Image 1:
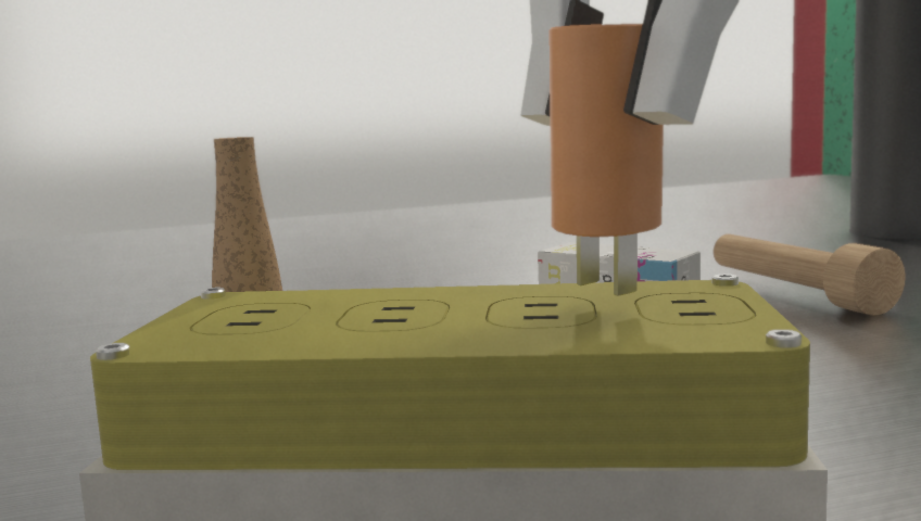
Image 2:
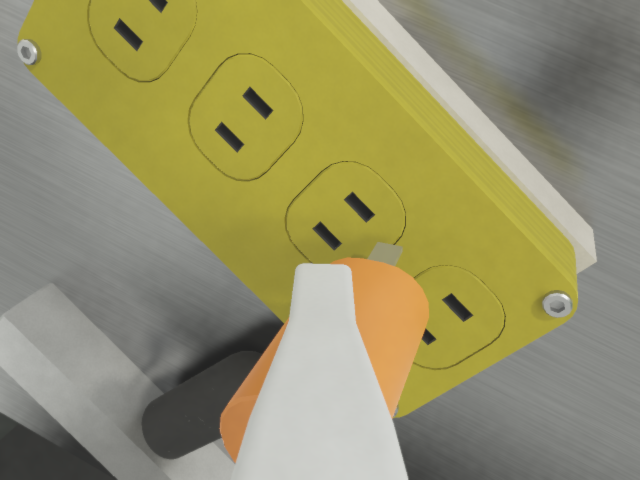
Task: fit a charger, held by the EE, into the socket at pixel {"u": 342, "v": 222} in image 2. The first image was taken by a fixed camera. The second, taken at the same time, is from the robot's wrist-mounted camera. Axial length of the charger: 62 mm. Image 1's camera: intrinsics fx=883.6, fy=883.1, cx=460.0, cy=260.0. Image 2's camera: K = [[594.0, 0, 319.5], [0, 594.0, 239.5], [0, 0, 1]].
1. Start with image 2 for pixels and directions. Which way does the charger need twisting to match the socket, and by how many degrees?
Clockwise, 40°

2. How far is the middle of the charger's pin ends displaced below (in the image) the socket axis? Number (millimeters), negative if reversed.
8.6

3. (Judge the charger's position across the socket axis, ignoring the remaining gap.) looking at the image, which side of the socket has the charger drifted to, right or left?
right

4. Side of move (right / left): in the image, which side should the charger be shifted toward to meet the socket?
Left

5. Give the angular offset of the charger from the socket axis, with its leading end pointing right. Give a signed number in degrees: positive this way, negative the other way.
1

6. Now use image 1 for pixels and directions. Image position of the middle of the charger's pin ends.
(606, 288)

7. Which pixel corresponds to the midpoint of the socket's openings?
(541, 311)

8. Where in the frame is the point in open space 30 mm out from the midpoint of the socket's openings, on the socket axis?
(537, 187)

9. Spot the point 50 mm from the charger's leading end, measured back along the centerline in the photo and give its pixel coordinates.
(606, 77)

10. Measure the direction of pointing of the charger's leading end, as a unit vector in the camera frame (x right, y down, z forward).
[0.03, 0.97, 0.23]

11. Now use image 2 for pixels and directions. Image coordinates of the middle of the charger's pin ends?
(388, 268)

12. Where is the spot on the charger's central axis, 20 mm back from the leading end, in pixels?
(364, 313)

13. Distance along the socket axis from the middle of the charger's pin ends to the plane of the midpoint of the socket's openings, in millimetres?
4.6 mm

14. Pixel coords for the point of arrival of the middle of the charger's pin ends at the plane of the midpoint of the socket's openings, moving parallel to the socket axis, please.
(392, 259)

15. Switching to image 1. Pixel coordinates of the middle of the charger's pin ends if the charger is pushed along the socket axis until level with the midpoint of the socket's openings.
(606, 307)

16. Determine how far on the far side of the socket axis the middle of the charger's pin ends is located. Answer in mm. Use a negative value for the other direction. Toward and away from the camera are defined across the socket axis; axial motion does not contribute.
3.1

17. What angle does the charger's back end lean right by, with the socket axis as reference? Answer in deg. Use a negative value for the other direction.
1

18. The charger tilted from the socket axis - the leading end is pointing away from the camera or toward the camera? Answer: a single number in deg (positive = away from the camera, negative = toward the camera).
3

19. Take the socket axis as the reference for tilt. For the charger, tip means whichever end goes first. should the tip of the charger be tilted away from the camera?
no
